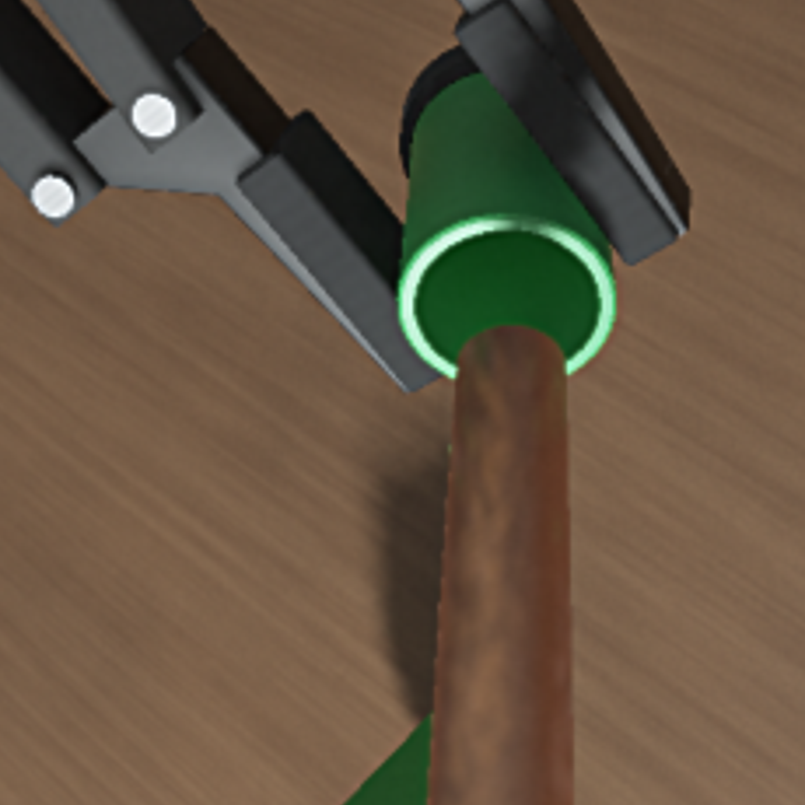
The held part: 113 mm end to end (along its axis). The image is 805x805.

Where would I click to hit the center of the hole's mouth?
(507, 307)
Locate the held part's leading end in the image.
(511, 370)
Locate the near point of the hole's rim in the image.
(506, 229)
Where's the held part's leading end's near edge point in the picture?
(511, 325)
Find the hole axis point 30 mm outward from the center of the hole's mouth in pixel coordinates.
(508, 513)
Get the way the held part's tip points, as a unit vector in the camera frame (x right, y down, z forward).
[0.02, -0.76, 0.65]
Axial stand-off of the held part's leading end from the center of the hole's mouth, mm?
17 mm
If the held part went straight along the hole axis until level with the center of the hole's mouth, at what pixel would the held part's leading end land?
(510, 264)
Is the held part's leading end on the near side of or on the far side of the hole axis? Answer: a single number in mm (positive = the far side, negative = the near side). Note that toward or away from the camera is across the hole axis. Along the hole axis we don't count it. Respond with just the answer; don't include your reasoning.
-5
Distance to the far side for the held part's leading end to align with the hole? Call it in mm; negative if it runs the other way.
5
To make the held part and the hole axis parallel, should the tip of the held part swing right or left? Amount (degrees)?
Left, 1.1°
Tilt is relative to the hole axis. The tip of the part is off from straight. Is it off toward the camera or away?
away
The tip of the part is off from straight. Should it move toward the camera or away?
toward
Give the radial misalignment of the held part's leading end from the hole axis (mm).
5 mm
